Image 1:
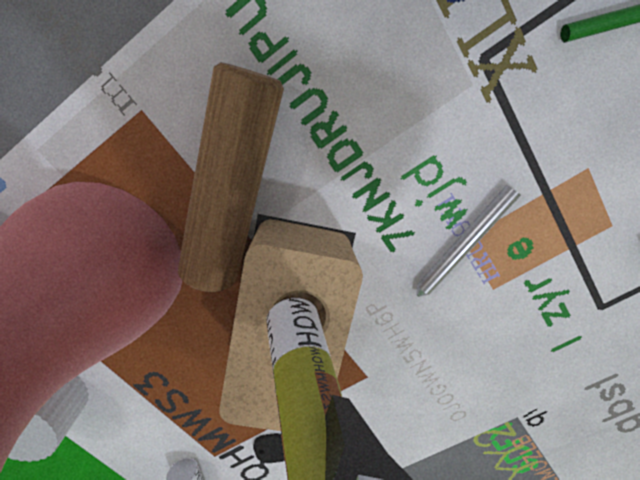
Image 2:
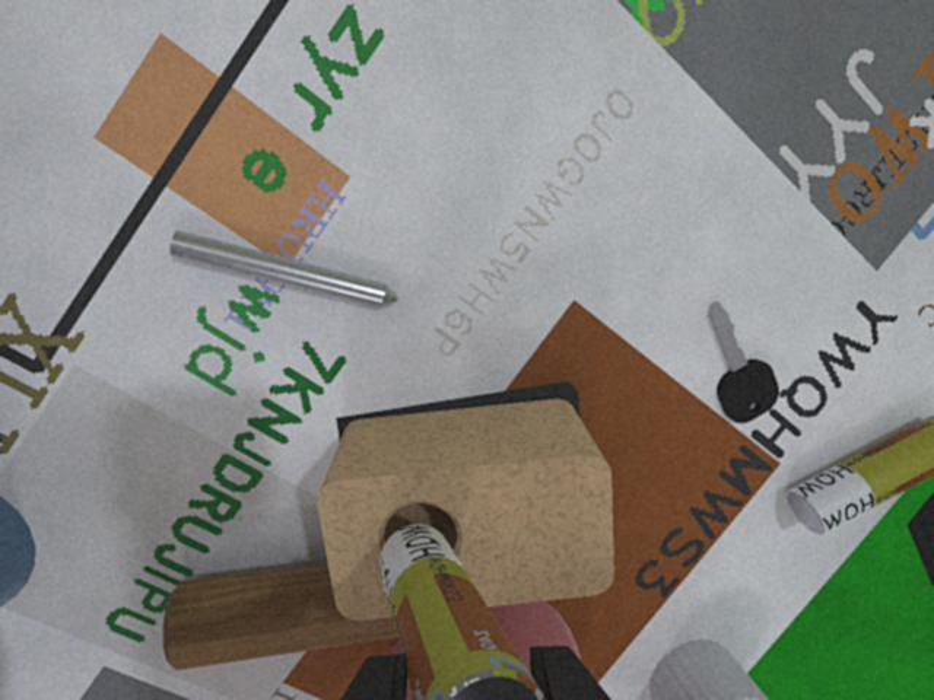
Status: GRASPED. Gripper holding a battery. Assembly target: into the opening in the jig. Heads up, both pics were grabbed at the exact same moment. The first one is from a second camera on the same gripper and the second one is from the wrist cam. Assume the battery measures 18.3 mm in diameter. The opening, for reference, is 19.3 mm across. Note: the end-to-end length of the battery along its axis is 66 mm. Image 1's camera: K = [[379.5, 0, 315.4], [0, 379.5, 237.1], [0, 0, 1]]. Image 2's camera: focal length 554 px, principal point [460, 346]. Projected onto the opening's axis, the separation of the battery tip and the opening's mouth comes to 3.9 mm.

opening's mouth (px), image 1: [300, 318]
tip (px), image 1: [291, 317]
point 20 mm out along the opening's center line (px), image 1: [299, 347]
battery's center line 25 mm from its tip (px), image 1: [304, 375]
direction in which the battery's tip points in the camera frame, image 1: [-0.20, -0.52, 0.83]
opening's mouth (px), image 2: [420, 538]
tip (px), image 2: [415, 559]
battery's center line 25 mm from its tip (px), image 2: [434, 604]
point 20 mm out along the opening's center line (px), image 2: [417, 591]
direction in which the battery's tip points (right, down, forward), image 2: [-0.25, -0.01, 0.97]
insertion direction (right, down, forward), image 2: [-0.03, -0.26, 0.96]
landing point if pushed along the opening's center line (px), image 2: [415, 550]
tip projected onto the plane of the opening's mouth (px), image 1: [292, 312]

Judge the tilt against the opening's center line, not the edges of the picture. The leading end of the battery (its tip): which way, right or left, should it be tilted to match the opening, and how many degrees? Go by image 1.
Right, 11°

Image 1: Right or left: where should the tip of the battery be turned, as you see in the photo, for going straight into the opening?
right

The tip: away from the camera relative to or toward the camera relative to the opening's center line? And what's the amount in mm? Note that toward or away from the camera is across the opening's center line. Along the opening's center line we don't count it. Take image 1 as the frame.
toward, 2 mm

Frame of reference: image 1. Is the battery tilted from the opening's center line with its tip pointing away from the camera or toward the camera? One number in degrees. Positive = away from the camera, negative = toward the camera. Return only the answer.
-16

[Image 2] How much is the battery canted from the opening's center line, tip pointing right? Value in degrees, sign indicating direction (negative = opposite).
-11

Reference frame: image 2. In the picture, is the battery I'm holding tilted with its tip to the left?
Yes
